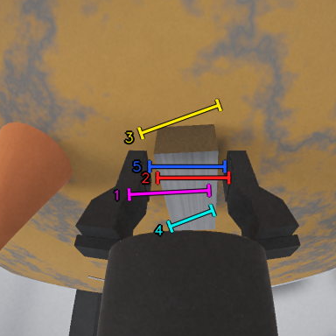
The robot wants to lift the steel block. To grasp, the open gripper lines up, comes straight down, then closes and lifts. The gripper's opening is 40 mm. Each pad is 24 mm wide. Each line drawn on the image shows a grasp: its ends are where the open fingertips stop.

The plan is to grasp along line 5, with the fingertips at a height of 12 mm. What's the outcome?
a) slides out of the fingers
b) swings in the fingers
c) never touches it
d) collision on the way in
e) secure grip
e
